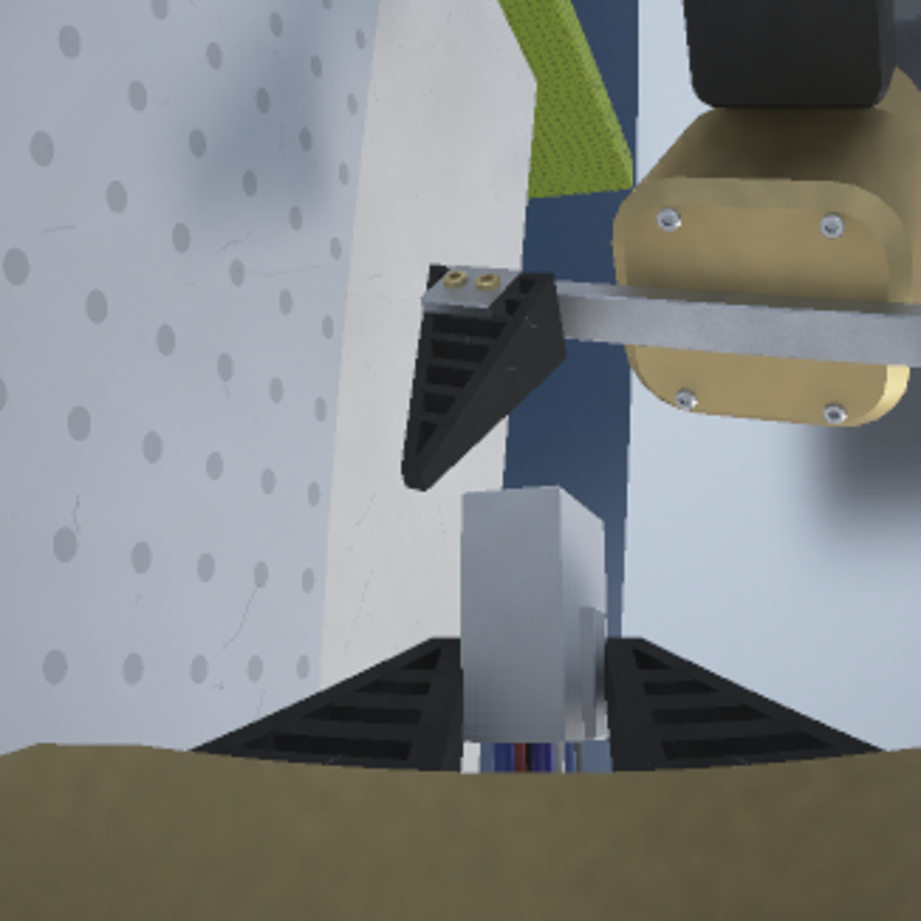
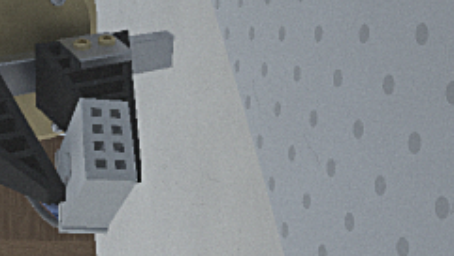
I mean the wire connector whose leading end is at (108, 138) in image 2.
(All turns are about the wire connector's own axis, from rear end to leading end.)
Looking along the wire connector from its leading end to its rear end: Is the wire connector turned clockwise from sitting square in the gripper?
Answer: yes
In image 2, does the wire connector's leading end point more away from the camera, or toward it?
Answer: toward
